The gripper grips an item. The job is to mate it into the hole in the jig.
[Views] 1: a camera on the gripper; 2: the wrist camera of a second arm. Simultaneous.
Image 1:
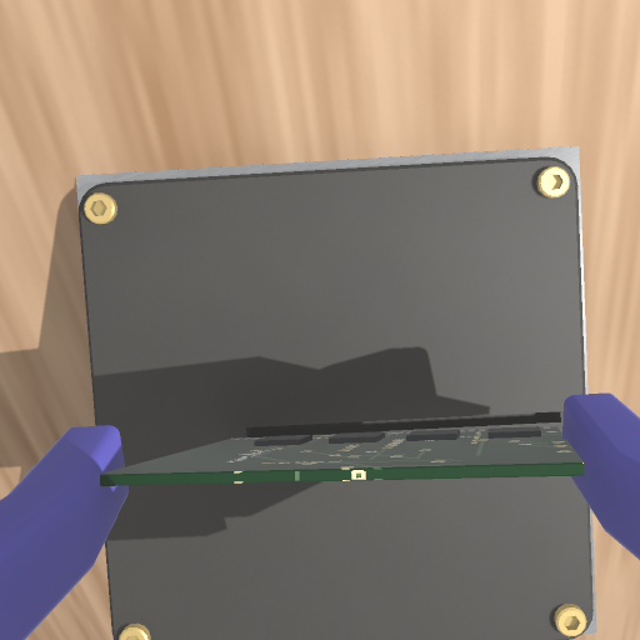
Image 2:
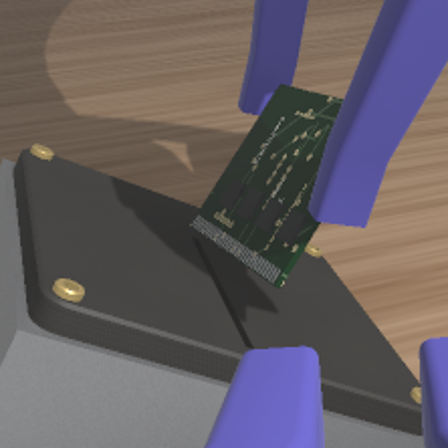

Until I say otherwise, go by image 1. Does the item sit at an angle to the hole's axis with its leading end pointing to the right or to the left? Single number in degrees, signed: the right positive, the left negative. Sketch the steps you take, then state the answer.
Leading end at (386, 436)
30 mm back along its center line: (354, 456)
If it were straight, that would be at (392, 491)
The difference has a component of 32.7 px to the left
At about 6.32 px/mm, that's 32.7 / 6.32 = 5.2 mm
Its rear end leans asin(5.2 / 30) = 10° that way, so its leading end points to the right
So: 10
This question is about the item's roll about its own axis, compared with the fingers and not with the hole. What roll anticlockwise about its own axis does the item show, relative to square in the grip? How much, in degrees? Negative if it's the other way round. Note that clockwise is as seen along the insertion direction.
0
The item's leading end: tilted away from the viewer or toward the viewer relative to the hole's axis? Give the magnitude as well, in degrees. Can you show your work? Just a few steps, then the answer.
Leading end at (386, 436)
30 mm back along its center line: (354, 456)
If it were straight, that would be at (392, 491)
The difference has a component of 38.1 px toward the viewer
At about 6.2 px/mm, that's 38.1 / 6.2 = 6.1 mm
Its rear end leans asin(6.1 / 30) = 12° that way, so its leading end points away from the viewer
So: Away, 12°
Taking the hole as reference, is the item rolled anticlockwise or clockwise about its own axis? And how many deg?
Anticlockwise, 1°
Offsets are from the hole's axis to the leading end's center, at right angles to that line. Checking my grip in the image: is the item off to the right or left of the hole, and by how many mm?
Left, 3.7 mm
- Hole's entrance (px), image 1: (402, 424)
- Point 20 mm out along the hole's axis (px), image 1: (408, 454)
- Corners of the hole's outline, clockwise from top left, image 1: (248, 427), (557, 411), (558, 422), (249, 438)
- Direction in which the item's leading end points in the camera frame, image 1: [0.22, 0.12, 0.97]
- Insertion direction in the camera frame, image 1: [0.02, -0.06, 1.00]
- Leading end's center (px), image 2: (229, 254)
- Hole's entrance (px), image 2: (219, 286)
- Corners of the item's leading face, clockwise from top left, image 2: (190, 226), (195, 229), (277, 288), (272, 285)
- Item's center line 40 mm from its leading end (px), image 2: (310, 126)
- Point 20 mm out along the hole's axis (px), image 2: (252, 219)
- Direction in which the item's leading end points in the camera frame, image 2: [-0.52, 0.84, -0.13]
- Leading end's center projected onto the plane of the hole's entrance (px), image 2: (216, 280)
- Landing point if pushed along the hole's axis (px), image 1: (385, 425)
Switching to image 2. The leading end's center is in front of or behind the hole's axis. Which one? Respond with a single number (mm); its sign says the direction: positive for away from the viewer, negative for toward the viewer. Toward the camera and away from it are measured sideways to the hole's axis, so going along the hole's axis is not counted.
3.4
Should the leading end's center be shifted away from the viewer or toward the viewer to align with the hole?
Toward
